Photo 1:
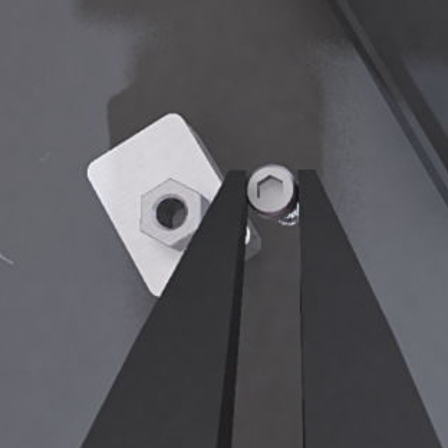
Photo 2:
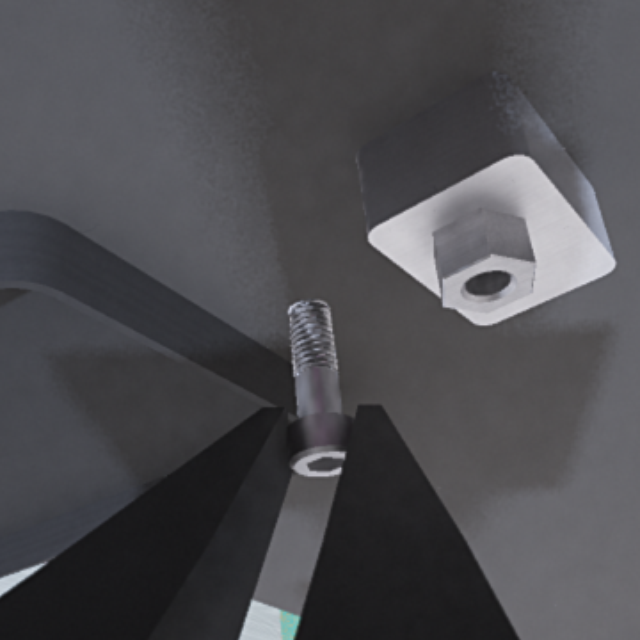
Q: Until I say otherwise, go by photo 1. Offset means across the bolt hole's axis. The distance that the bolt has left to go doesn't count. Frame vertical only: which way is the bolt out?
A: Toward the bottom
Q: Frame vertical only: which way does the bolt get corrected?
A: Toward the top
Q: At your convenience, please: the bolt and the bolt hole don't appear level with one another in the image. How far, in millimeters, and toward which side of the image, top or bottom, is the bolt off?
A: Toward the bottom, 0.8 mm
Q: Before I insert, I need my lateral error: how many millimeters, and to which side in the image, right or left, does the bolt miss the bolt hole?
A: 34.0 mm, right
